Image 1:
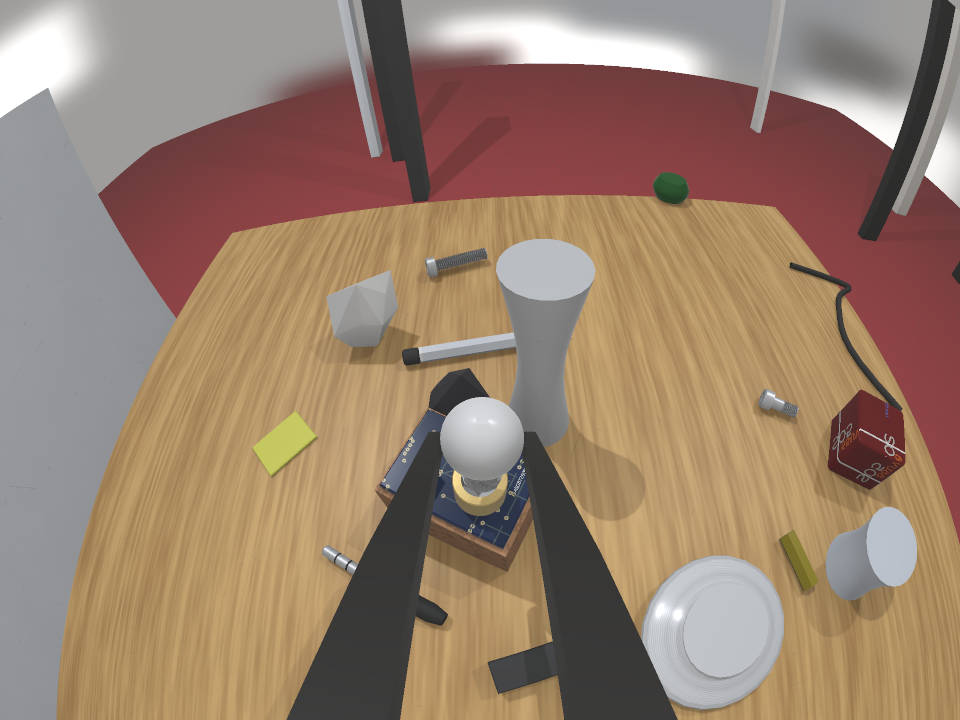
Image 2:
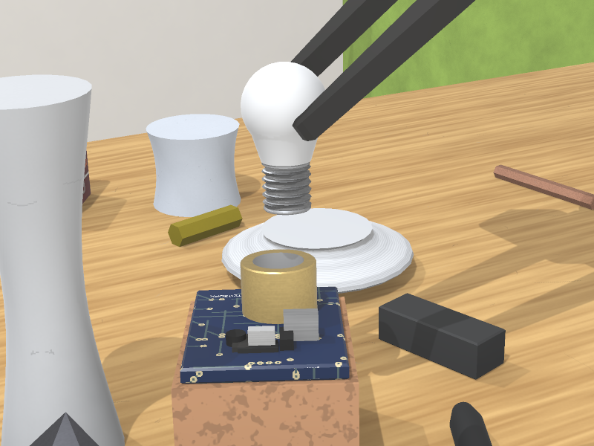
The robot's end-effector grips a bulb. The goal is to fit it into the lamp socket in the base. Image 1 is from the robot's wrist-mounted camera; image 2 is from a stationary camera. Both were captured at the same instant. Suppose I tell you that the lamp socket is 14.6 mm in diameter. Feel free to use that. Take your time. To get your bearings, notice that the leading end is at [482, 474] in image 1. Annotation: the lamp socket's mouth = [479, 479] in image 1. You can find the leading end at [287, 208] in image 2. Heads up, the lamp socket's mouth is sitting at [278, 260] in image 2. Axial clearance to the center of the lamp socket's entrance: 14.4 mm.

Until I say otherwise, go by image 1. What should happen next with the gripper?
Move the bulb 0.8 mm to the left and 3.8 mm further from the camera. Then slide it straight in.

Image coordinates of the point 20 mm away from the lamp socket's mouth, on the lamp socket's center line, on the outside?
[479, 458]

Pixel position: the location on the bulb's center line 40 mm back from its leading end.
[482, 421]

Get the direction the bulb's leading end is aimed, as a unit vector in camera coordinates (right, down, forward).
[0.00, 0.60, 0.80]

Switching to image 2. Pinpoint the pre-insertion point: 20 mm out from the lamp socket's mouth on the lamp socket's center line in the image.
[276, 192]

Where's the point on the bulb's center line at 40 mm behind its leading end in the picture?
[283, 66]

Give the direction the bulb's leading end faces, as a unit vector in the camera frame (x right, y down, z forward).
[0.02, 0.96, 0.29]

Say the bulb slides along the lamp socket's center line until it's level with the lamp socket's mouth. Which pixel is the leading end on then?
[288, 257]

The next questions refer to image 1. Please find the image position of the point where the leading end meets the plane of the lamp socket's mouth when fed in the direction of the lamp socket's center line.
[482, 488]
